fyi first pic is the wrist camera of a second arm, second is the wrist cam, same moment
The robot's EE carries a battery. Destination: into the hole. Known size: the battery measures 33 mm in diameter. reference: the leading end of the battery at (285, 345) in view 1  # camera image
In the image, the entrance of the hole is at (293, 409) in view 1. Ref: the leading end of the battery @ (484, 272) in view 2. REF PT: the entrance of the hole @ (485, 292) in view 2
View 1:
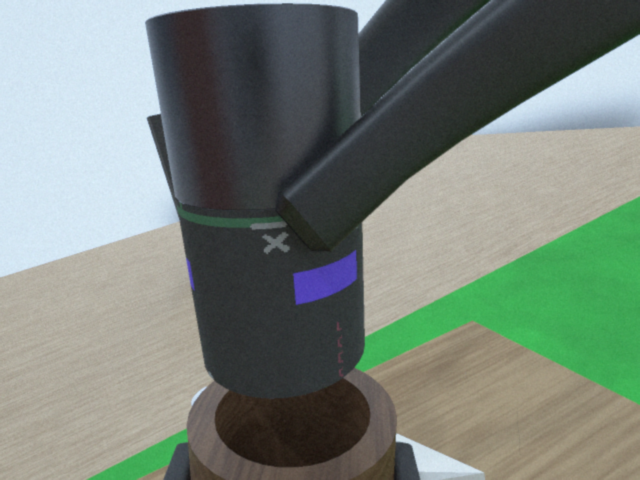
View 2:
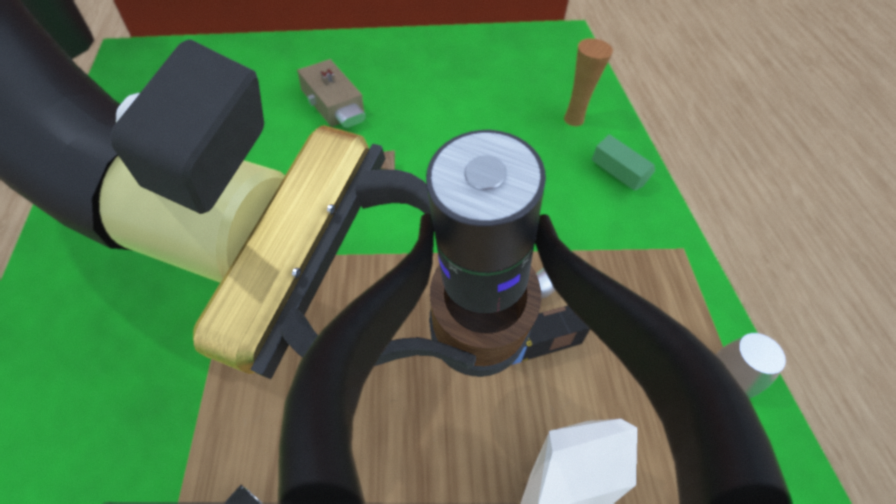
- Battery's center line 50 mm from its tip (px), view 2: (485, 197)
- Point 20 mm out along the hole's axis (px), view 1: (292, 326)
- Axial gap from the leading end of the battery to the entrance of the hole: 17 mm
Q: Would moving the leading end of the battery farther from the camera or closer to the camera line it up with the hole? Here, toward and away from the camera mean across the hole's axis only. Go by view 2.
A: Closer
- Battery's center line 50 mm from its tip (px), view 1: (260, 91)
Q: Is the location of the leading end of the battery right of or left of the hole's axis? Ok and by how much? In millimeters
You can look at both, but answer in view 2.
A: Left, 2 mm
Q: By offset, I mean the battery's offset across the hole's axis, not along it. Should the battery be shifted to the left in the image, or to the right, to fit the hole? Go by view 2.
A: It should be shifted to the right.
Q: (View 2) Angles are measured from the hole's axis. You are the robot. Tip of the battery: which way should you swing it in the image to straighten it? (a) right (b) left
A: b
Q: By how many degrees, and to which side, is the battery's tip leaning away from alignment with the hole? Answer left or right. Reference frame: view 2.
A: 4 degrees, right
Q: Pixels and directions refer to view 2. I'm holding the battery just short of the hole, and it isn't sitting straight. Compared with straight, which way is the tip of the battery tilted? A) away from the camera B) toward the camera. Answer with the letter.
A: B
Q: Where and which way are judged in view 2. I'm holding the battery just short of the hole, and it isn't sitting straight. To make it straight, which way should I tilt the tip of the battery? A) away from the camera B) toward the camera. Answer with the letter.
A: A
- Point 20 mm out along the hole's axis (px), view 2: (489, 275)
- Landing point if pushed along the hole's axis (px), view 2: (482, 287)
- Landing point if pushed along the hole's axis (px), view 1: (286, 414)
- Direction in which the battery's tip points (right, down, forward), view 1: [0.05, 0.93, 0.35]
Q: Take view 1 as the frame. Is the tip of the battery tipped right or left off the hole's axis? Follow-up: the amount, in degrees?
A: Right, 4 deg
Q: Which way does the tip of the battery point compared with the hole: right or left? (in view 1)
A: Right
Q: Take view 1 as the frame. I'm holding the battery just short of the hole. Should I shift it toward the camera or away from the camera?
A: I should shift it away from the camera.
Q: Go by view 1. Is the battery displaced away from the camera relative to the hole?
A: No
